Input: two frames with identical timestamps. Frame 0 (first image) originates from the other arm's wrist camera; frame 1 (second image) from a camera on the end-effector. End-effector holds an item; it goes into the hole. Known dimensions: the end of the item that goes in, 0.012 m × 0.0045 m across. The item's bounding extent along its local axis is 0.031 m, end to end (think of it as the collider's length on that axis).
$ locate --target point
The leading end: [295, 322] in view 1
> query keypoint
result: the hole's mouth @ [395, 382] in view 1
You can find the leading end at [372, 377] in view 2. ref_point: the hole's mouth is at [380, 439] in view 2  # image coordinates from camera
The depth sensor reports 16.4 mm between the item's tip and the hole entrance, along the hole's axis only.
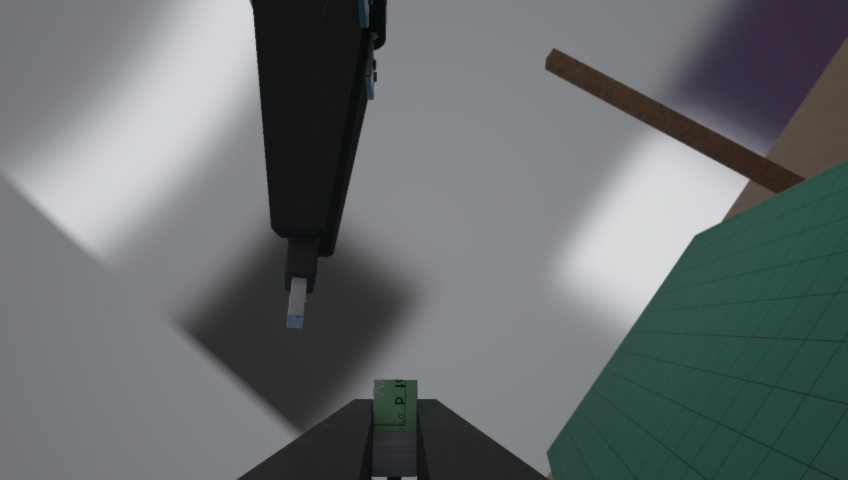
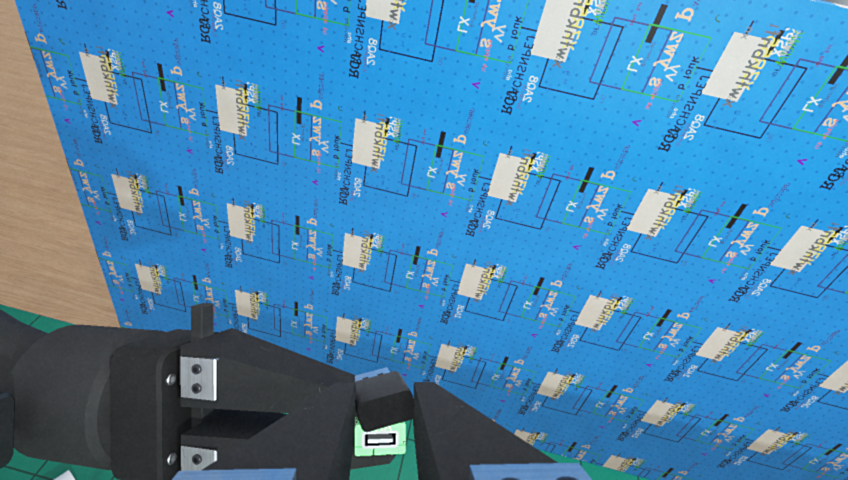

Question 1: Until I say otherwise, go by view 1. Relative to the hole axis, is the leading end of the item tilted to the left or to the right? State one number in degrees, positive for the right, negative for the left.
-1
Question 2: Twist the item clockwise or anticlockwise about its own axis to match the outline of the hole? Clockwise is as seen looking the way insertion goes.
Clockwise
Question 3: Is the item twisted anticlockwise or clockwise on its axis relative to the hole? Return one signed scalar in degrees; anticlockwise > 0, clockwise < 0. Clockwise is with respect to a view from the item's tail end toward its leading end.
+12
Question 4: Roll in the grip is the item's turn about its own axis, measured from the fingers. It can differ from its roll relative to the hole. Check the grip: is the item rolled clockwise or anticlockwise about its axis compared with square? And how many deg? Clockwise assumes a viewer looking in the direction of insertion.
12° anticlockwise
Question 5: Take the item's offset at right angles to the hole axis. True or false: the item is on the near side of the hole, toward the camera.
True
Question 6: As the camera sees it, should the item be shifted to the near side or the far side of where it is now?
the far side
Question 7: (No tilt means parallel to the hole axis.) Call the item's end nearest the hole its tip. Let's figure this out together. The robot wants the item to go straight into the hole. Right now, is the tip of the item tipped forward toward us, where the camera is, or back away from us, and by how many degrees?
Forward toward us, 6 degrees.
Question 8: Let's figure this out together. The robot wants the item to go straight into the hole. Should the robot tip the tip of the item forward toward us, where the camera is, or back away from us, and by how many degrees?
Back away from us, 6 degrees.
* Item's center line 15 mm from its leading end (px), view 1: [300, 275]
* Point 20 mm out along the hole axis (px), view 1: [396, 314]
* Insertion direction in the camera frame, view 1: [0.00, 0.94, -0.35]
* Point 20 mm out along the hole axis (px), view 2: [383, 465]
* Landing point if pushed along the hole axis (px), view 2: [370, 363]
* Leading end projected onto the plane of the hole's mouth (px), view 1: [289, 380]
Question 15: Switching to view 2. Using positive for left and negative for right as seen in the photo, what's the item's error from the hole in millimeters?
+0.9 mm
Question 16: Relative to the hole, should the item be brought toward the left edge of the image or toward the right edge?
It should be brought toward the right edge.
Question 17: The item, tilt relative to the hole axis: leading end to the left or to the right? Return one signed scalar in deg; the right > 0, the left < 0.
-6
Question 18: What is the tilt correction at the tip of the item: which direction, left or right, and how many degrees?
Right, 6°
